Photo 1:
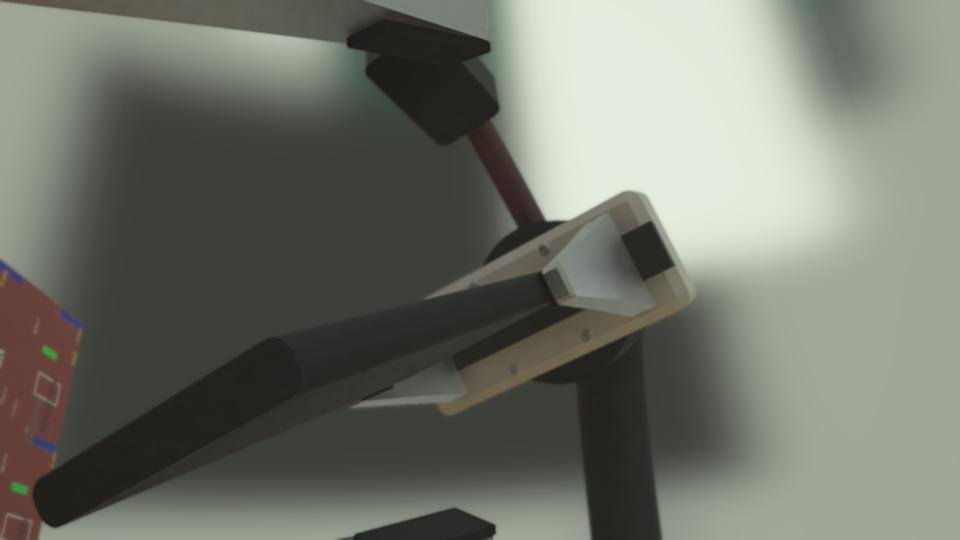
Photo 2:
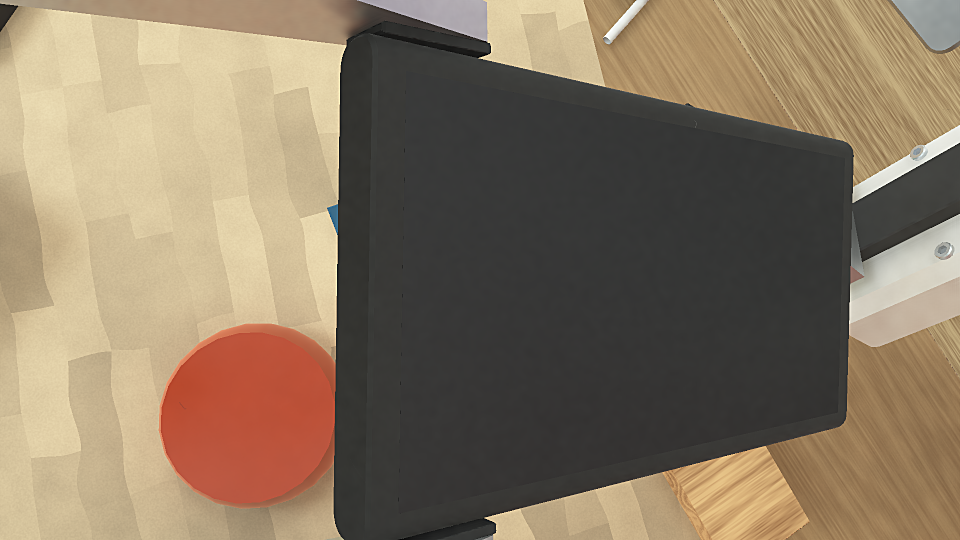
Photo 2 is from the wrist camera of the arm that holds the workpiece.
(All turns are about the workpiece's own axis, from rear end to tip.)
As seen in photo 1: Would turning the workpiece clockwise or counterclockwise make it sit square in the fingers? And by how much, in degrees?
1° clockwise
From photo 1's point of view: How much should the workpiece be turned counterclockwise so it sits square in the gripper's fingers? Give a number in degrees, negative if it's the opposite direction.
-1
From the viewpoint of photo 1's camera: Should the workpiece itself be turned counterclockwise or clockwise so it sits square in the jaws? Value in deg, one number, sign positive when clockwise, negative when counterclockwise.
1
